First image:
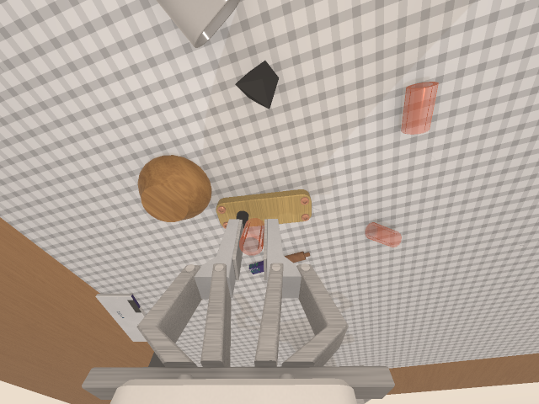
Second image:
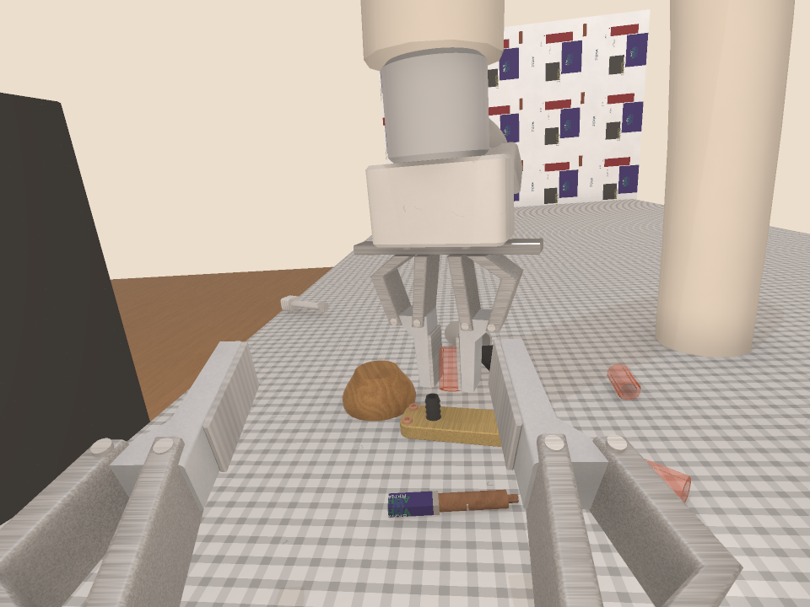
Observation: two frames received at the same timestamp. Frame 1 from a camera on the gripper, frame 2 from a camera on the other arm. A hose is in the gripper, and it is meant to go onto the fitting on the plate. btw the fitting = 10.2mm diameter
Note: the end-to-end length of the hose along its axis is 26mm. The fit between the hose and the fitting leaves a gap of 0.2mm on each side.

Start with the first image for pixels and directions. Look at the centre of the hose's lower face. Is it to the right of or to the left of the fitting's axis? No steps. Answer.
Right
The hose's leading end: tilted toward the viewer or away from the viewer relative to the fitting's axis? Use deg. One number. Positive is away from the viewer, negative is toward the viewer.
16
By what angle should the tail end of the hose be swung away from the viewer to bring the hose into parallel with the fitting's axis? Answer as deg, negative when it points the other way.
16
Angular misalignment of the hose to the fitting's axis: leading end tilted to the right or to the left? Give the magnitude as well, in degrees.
Right, 4°
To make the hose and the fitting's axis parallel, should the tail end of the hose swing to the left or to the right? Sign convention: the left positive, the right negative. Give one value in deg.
-4
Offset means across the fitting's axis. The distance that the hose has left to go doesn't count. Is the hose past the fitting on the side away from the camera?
No
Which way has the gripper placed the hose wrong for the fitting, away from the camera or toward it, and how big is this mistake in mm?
Toward the camera, 6 mm.
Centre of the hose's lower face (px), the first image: (255, 227)
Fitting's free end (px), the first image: (240, 227)
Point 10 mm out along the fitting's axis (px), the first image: (239, 236)
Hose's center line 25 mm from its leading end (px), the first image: (251, 243)
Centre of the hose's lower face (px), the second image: (451, 389)
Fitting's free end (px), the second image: (432, 396)
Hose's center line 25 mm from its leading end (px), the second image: (451, 349)
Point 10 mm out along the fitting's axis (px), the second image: (431, 382)
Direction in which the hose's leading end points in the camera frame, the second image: [-0.01, 1.00, 0.01]
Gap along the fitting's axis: 5 mm
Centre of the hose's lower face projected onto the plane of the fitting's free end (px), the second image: (451, 395)
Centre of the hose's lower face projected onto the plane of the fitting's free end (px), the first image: (255, 223)
